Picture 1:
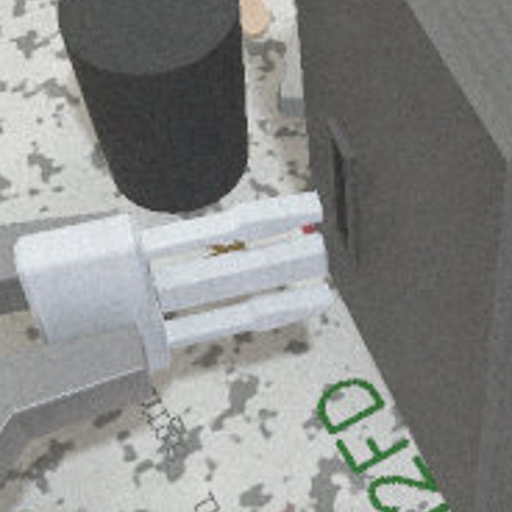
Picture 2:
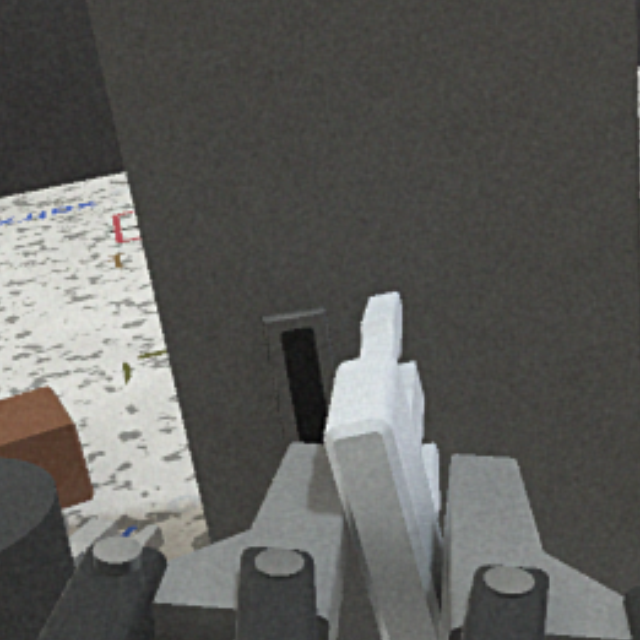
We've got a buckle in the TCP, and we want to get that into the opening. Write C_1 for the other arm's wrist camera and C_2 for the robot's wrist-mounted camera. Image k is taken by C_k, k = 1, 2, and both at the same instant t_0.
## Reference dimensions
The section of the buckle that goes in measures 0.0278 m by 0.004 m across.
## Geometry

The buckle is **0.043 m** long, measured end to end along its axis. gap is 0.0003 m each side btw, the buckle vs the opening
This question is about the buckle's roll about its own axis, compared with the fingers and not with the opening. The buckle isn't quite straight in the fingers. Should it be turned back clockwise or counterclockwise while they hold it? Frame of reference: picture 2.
It should be turned back clockwise, 17 degrees.
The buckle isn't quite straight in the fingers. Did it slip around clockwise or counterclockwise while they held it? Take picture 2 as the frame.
It slipped around counterclockwise, 17 degrees.
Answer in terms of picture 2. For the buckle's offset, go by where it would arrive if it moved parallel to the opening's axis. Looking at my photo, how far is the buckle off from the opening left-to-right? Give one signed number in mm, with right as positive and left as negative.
+13.6 mm
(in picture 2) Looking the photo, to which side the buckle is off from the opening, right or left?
Right
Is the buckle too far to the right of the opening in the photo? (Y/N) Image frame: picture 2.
Y
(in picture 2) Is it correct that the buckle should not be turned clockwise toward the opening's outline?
No
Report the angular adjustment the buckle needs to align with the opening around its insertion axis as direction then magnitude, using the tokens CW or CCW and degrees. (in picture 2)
CW 6
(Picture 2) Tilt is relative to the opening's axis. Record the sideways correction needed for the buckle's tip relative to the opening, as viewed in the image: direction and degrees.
Left, 10°
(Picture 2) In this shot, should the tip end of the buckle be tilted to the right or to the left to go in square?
It should be tilted to the left.
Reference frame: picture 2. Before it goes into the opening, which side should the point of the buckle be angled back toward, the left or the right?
It should be angled back toward the left.
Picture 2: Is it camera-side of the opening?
Yes.
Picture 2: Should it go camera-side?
No.
